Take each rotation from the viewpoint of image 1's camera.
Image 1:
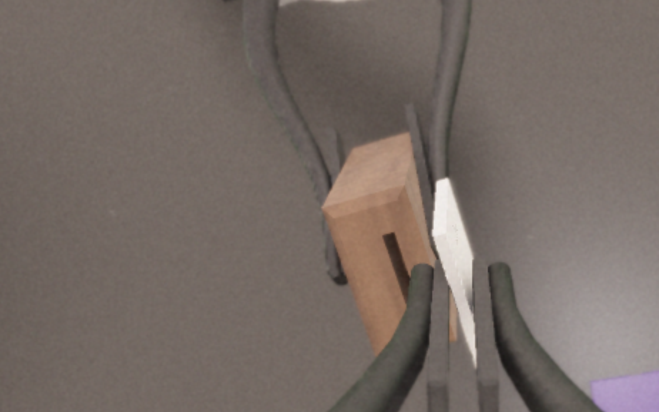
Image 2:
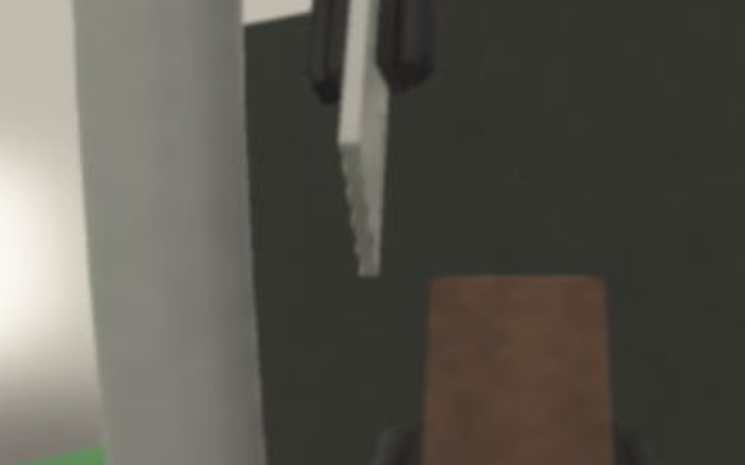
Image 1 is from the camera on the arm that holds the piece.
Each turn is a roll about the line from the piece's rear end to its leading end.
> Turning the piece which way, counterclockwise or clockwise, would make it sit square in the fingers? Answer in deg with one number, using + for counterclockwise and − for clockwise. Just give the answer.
-16

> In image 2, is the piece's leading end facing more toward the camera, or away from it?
toward
